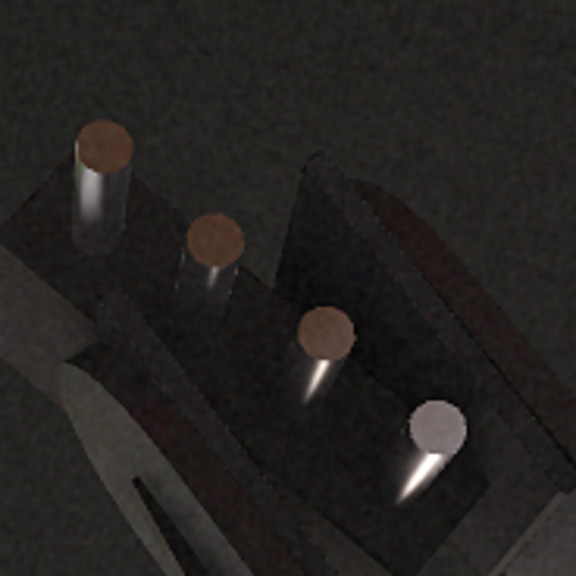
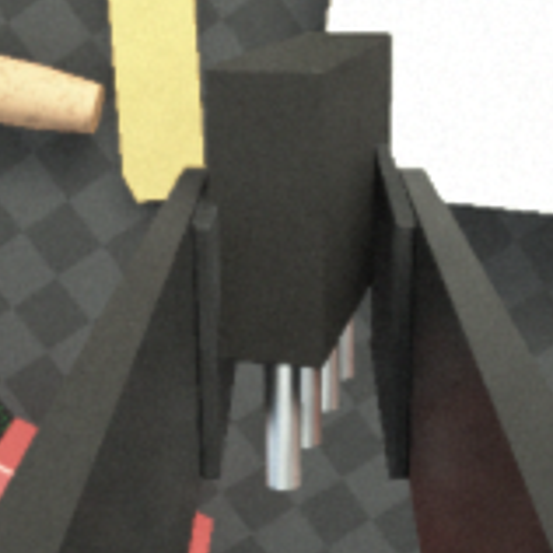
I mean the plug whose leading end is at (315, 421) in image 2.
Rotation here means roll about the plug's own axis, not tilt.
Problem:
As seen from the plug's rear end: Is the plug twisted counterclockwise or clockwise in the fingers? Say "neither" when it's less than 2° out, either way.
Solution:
clockwise
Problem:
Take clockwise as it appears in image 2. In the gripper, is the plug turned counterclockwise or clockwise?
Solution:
clockwise
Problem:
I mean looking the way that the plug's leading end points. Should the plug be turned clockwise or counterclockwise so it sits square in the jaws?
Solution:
counterclockwise
